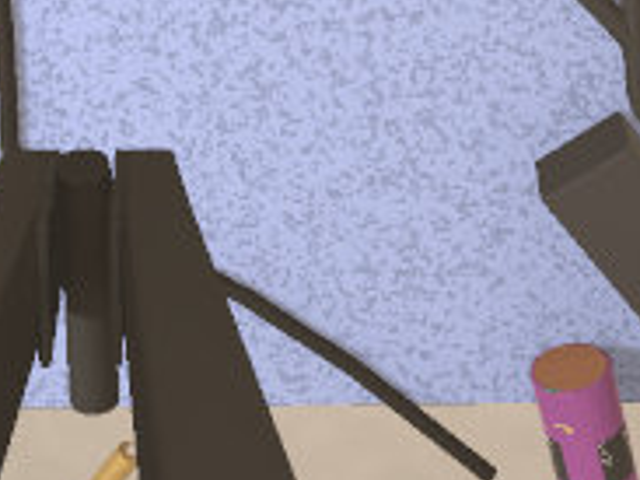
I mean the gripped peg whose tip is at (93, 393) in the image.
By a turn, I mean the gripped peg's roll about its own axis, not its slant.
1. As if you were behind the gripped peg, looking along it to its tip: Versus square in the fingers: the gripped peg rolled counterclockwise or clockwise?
Counterclockwise
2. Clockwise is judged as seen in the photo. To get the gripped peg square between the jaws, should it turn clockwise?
Yes
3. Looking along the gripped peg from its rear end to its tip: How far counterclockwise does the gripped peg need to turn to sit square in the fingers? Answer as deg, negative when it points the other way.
-8
